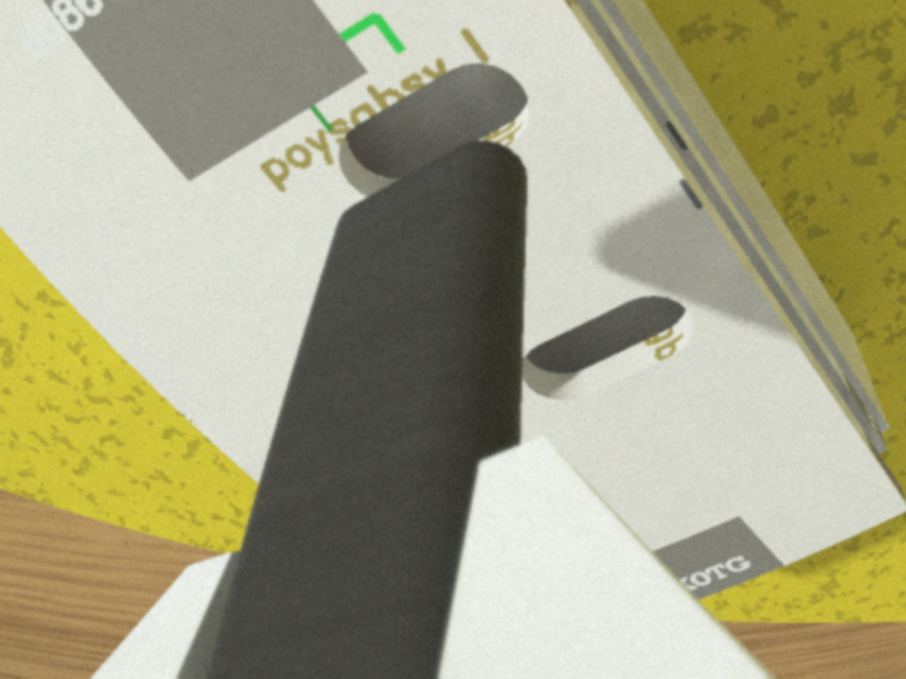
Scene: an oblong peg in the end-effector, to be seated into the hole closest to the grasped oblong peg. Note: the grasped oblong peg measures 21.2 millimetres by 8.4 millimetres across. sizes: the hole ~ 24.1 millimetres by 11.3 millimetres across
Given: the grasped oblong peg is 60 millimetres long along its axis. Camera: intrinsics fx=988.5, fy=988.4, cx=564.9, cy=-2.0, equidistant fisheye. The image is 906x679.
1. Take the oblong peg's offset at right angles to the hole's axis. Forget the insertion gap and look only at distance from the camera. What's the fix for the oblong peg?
Move it away from the camera.
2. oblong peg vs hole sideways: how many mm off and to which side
1 mm, right
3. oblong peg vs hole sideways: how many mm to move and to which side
1 mm, left
